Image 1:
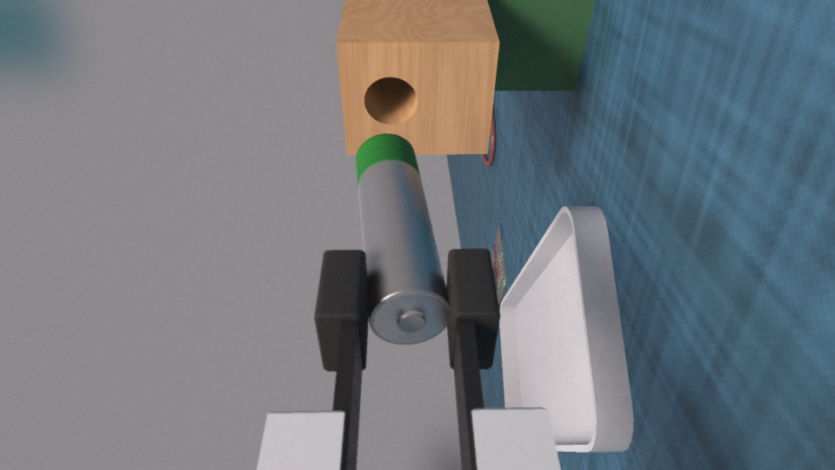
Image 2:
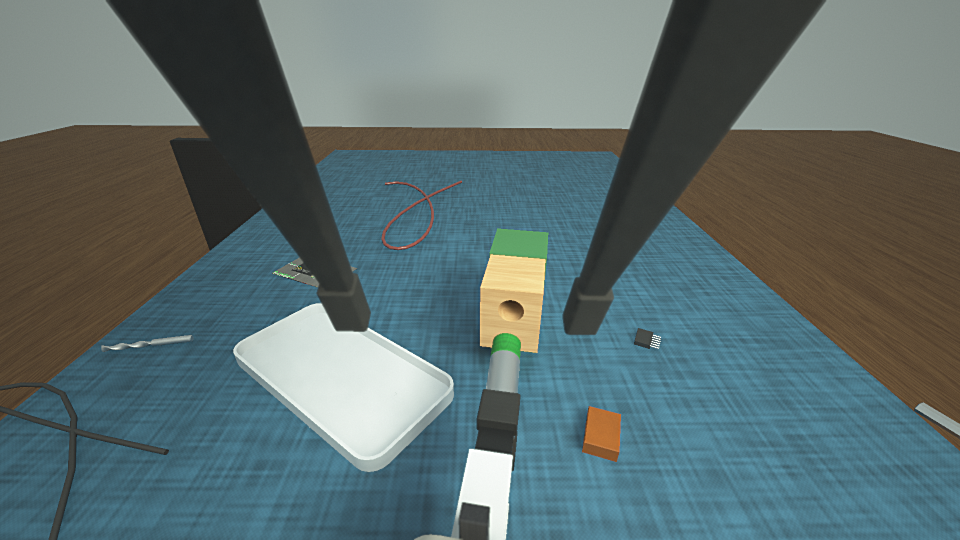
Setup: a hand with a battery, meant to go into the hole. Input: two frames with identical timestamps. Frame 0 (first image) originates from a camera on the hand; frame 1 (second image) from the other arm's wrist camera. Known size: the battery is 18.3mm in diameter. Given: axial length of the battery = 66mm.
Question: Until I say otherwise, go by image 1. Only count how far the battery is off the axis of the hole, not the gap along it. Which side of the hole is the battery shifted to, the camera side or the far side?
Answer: The camera side, 1 mm.

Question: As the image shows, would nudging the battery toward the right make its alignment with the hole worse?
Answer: No

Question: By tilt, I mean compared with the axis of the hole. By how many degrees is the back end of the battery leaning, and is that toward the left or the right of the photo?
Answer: 6.1°, toward the right.

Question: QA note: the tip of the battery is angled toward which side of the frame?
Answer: Left

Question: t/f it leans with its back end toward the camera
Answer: true

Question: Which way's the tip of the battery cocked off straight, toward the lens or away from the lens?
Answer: Away
